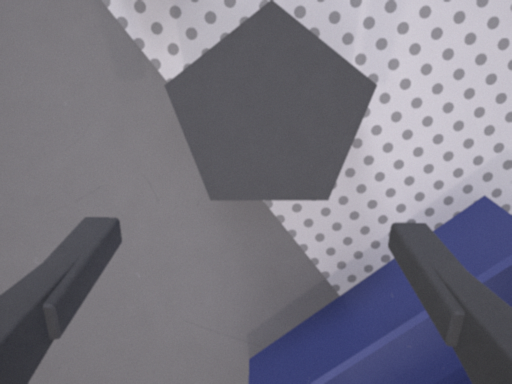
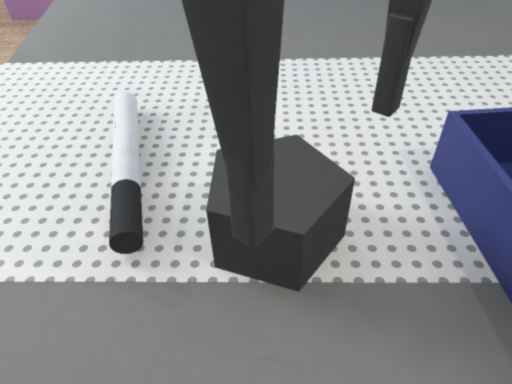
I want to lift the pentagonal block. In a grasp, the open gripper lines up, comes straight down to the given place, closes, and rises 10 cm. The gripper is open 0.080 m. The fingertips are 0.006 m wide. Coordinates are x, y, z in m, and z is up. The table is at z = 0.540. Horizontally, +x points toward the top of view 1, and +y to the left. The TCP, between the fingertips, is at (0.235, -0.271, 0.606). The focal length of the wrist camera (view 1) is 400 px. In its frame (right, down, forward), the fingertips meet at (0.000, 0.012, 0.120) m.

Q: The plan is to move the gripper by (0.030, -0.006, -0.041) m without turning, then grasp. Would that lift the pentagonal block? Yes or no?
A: Yes

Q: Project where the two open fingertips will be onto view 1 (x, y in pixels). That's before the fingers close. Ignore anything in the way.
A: (162, 104) and (381, 108)
